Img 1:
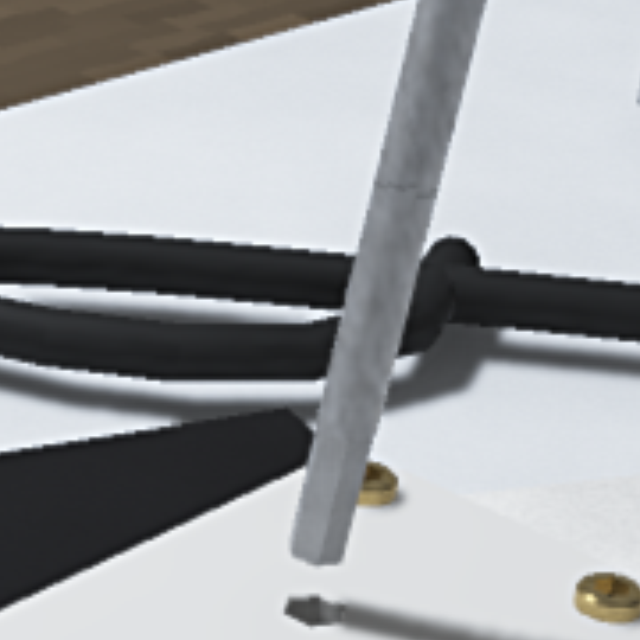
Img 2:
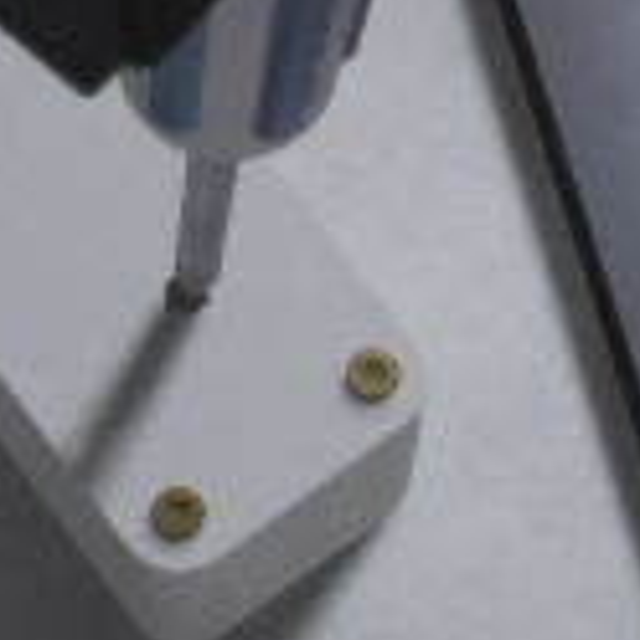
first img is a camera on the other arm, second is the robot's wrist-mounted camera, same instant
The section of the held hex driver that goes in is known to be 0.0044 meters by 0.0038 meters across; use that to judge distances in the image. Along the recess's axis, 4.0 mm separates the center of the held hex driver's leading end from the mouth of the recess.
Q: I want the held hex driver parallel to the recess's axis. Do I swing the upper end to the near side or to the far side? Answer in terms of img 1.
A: Near side

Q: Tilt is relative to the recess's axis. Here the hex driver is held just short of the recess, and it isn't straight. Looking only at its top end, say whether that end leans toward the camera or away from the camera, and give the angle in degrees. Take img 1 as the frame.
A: Away from the camera, 4°

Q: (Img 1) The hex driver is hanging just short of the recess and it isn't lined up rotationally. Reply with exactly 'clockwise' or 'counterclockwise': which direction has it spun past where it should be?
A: counterclockwise

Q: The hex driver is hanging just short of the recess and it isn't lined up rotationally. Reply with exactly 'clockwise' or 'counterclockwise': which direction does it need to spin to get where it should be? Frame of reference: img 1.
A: clockwise

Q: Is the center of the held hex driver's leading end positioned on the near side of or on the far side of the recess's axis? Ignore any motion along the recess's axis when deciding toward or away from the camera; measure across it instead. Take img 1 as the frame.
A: Far side

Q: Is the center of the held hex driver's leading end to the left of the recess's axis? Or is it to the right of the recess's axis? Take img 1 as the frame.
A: Left

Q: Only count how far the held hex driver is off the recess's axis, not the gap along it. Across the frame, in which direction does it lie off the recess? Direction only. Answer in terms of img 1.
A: left

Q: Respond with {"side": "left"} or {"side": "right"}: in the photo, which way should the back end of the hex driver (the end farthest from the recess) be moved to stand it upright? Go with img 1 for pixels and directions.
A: {"side": "left"}

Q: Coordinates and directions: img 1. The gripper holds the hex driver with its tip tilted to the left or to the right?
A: The tip is tilted to the left.
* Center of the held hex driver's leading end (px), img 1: (314, 555)
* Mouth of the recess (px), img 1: (315, 610)
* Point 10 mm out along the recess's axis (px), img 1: (334, 487)
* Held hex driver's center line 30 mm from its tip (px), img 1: (414, 151)
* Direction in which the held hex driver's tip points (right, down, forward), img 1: [-0.15, 0.83, 0.54]
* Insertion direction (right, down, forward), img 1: [-0.06, 0.80, 0.60]
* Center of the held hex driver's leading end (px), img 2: (196, 276)
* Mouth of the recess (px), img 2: (186, 292)
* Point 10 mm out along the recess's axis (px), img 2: (185, 259)
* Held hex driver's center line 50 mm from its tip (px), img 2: (215, 140)
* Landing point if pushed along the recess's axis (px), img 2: (196, 289)
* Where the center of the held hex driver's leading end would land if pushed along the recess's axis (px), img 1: (307, 603)

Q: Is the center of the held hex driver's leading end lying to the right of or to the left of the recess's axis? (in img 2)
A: Right

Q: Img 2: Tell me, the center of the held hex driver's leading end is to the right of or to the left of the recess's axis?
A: Right

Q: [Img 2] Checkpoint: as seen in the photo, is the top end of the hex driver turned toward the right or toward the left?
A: right

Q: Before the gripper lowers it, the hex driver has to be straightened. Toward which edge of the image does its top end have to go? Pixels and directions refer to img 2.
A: Left
